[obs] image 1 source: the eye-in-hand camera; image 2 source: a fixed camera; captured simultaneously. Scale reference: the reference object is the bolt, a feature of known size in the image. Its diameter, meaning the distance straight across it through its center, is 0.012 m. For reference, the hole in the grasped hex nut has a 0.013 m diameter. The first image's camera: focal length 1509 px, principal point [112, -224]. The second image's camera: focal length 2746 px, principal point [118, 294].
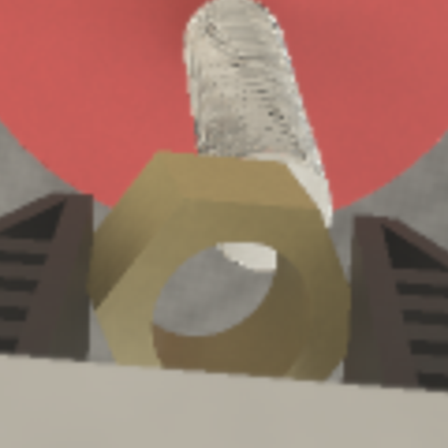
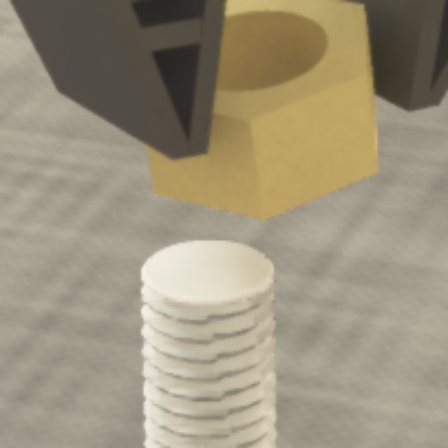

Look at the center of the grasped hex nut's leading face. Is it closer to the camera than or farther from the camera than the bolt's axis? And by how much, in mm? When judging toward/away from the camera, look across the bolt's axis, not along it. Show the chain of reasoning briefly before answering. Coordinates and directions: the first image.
The first image: leading end at [202, 263], bolt at [268, 214]
The second image: leading end at [266, 150], bolt at [207, 267]
Let g be the gap along the axis, d the offset away from the first image's camera, and s the offset to the right in the first image
s ≈ -6.4 mm
In the first image it looks 2.9 mm out along the axis: 0.45 g + 0.89 d + 0.04 s = 2.9
In the second image it looks 10.1 mm out along the axis: 0.89 g + 0.32 d - 0.32 s = 10.1
Solving: g = 9.5 mm, d = -1.3 mm
So: Closer, 1.3 mm
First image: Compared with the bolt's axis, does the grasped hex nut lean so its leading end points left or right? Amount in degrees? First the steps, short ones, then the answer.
Leading end at [202, 263]
10 mm back along its center line: [232, 319]
If it were straight, that would be at [209, 326]
The difference has a component of 23.7 px right
At about 12.76 px/mm, that's 23.7 / 12.76 = 1.9 mm
Its back end leans asin(1.9 / 10) = 11° that way, so its leading end points left
So: Left, 11°
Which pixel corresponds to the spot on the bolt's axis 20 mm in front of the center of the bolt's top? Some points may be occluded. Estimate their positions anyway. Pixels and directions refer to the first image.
[293, 331]
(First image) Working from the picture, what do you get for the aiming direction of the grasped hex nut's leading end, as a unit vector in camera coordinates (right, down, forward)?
[-0.17, -0.13, 0.98]
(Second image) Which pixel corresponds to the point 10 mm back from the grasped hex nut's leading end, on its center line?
[252, 52]
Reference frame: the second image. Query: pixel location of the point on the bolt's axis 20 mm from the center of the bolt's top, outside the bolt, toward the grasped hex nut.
[203, 55]
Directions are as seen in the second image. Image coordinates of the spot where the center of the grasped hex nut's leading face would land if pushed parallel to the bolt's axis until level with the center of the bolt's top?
[267, 247]
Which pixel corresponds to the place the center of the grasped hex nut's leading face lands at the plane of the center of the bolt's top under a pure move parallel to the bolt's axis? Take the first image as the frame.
[197, 213]
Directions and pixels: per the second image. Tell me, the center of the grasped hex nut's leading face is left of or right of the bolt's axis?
Right
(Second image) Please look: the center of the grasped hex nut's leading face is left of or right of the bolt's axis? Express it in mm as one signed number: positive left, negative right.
-5.3
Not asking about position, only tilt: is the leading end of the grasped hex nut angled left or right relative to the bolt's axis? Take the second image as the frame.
Right
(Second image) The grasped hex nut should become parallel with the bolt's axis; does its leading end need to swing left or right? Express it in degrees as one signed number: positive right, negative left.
-7
